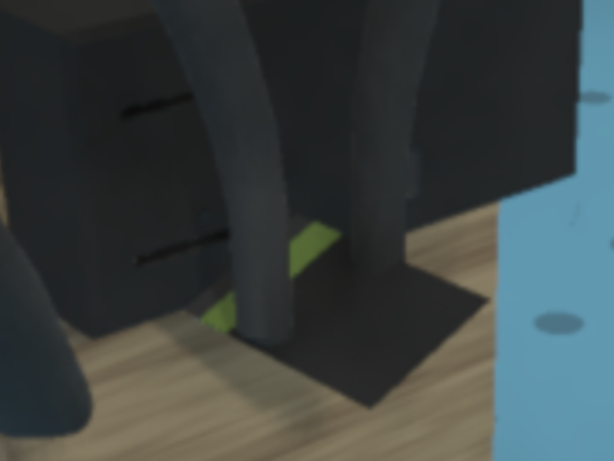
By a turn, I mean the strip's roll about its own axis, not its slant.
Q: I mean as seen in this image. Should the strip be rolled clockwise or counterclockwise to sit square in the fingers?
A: Clockwise
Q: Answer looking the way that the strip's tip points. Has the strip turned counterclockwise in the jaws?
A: Yes
